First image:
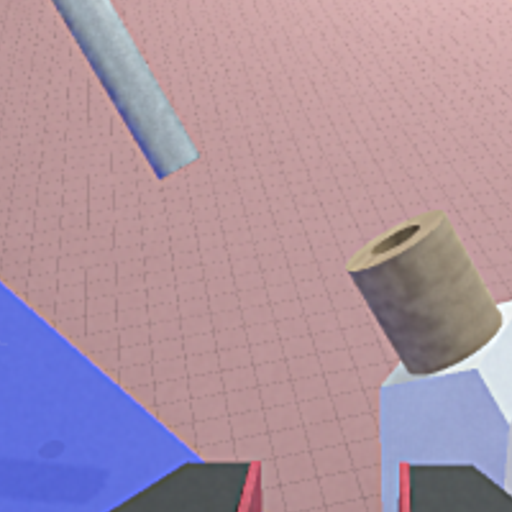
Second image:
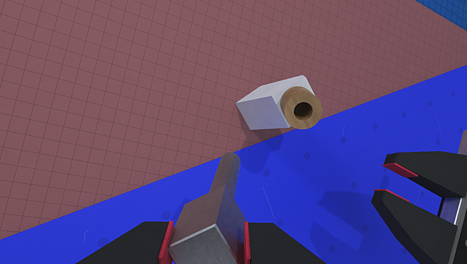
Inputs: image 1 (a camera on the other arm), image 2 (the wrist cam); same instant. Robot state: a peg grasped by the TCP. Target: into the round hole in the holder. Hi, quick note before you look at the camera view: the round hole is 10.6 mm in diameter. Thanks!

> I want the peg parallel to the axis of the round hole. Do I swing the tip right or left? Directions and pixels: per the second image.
Left
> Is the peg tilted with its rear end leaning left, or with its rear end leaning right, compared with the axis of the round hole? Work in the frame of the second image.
Left
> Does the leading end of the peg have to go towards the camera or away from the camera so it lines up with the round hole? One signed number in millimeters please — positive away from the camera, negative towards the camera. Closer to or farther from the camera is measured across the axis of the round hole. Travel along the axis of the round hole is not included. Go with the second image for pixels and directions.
-9
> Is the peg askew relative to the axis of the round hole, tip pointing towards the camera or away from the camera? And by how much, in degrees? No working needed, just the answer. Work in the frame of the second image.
Away, 3 degrees
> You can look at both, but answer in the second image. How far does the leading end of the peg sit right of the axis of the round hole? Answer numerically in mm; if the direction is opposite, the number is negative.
-44
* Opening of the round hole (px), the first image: (395, 239)
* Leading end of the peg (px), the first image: (180, 168)
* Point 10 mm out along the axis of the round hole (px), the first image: (368, 194)
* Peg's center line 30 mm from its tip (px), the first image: (105, 42)
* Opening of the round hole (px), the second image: (303, 111)
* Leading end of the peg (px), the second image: (230, 161)
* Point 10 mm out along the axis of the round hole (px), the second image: (306, 115)
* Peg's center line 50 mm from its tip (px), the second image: (218, 206)
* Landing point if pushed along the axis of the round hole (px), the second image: (232, 143)
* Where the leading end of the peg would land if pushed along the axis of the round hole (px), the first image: (253, 284)
